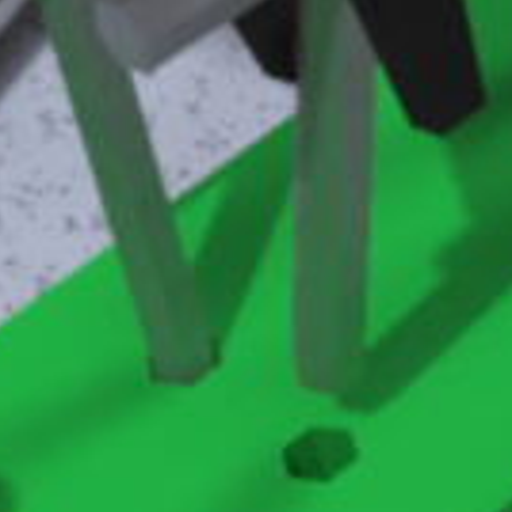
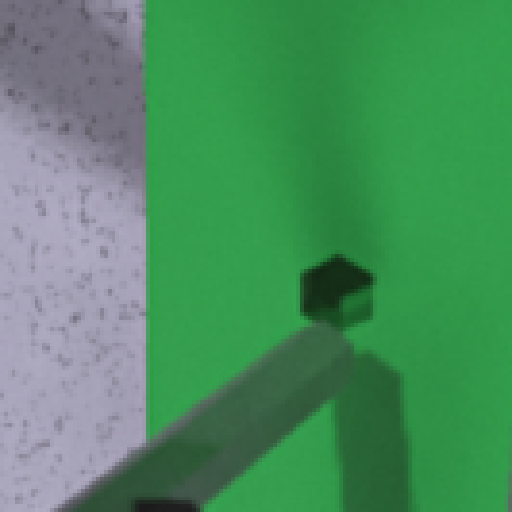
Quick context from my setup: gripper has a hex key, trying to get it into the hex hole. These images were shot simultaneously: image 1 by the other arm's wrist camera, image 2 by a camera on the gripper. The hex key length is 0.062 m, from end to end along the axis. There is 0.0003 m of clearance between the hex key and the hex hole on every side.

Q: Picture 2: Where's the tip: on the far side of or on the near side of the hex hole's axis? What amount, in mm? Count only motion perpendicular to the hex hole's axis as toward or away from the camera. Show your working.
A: Picture 2: tip at (323, 355), hex hole at (337, 295)
Picture 1: tip at (327, 369), hex hole at (320, 453)
Let g be the gap along the axis, d the offset away from picture 2's camera, and s the offset to the right in picture 2
s ≈ 0.9 mm
In picture 2 it looks 4.9 mm out along the axis: 0.29 g + 0.96 d - 0.01 s = 4.9
In picture 1 it looks 6.7 mm out along the axis: 0.71 g + 0.13 d + 0.69 s = 6.7
Solving: g = 8.1 mm, d = 2.7 mm
So: far side, 2.7 mm
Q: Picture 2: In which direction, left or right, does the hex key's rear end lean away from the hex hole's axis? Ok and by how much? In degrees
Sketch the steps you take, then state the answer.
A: Tip at (323, 355)
30 mm back along its center line: (156, 488)
If it were straight, that would be at (269, 488)
The difference has a component of 105.1 px left
At about 14.72 px/mm, that's 105.1 / 14.72 = 7.1 mm
Its rear end leans asin(7.1 / 30) = 14° that way, so its tip points right
So: left, 14°
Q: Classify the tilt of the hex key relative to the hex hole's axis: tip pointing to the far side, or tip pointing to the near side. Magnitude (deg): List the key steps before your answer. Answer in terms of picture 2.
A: Tip at (323, 355)
30 mm back along its center line: (156, 488)
If it were straight, that would be at (269, 488)
The difference has a component of 50.2 px to the far side
At about 13.53 px/mm, that's 50.2 / 13.53 = 3.7 mm
Its rear end leans asin(3.7 / 30) = 7° that way, so its tip points to the near side
So: near side, 7°
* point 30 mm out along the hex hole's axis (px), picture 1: (248, 197)
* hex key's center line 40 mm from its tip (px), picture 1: (336, 62)
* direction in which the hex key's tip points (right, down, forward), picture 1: [0.08, 0.60, 0.80]
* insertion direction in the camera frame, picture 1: [0.27, 0.72, 0.65]
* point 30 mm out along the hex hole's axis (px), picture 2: (287, 409)
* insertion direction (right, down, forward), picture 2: [0.23, -0.39, 0.89]
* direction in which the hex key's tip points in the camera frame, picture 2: [0.48, -0.39, 0.79]
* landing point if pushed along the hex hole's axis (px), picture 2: (335, 327)
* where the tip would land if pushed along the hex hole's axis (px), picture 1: (345, 435)
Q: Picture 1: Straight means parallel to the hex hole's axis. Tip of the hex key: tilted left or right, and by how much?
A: Left by 10°
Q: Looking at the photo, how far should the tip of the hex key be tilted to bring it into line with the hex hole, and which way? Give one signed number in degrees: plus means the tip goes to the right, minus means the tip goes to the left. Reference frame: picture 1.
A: 10°
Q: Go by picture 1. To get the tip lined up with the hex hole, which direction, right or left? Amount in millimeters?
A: left, 2.5 mm
